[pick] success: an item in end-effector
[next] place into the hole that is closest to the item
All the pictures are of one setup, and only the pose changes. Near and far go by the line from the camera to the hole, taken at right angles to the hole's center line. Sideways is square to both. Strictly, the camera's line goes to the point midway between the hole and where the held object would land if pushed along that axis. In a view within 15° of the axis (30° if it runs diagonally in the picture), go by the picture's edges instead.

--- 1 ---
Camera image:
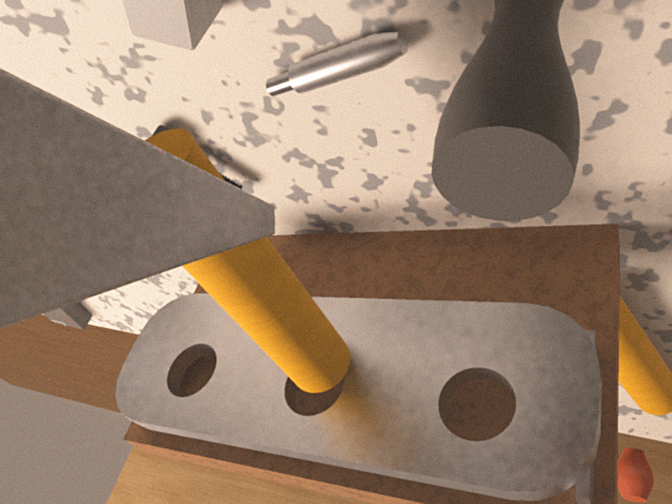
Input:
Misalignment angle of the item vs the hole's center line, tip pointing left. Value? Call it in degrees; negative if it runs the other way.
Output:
+2
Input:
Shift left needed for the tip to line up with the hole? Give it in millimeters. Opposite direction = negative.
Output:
+5.9
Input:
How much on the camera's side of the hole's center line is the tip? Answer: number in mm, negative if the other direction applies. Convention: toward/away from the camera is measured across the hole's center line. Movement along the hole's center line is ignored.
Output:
-3.4
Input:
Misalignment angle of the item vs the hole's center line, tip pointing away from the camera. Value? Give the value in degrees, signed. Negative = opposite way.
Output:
-1
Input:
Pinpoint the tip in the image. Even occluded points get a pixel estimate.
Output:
(320, 363)
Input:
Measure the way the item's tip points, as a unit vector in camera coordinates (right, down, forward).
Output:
[0.38, 0.61, 0.69]

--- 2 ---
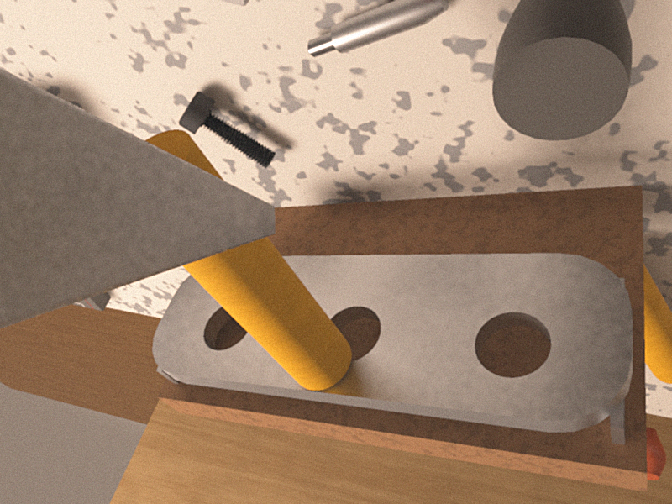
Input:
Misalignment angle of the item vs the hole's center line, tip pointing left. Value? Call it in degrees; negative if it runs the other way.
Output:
0
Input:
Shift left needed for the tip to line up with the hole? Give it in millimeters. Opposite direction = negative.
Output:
-12.4
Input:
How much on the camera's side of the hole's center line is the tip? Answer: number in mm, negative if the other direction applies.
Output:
+1.7
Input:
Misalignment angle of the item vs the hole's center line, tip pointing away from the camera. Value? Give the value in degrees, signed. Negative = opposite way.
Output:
0
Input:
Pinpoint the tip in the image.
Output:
(322, 360)
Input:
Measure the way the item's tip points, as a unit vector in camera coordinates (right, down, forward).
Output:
[0.39, 0.60, 0.70]
